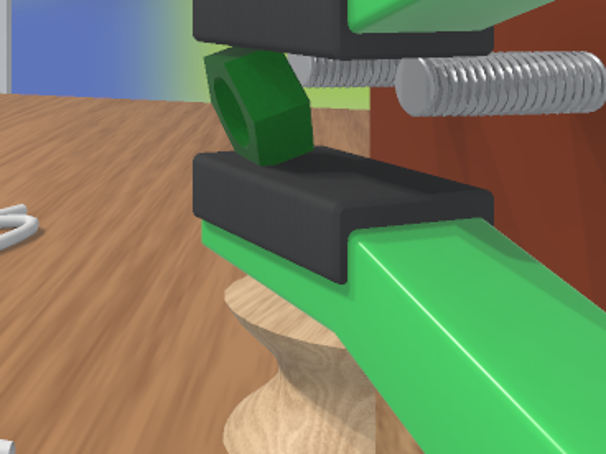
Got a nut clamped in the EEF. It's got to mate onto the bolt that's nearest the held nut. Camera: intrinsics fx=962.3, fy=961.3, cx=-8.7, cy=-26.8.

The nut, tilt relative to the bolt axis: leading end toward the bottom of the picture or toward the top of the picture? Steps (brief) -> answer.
Leading end at [284, 91]
10 mm back along its center line: [205, 121]
If it were straight, that would be at [202, 93]
The difference has a component of 28.4 px toward the bottom of the picture
At about 8.77 px/mm, that's 28.4 / 8.77 = 3.2 mm
Its tail end leans asin(3.2 / 10) = 19° that way, so its leading end points toward the top of the picture
=> up

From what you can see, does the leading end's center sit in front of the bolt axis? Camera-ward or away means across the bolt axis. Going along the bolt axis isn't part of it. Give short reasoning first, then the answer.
Leading end at [284, 91], bolt at [411, 85]
Gap along the axis ≈ 18.6 mm
Pushed straight on, it lands at [431, 88]
Its miss has a component of 19.1 px toward the viewer
Scale that way ≈ 4.88 px/mm
Offset = 19.1 / 4.88 = 3.9 mm
=> yes

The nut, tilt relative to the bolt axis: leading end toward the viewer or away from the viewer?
toward
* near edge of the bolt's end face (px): [430, 84]
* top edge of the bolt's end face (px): [409, 54]
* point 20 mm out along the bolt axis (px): [258, 88]
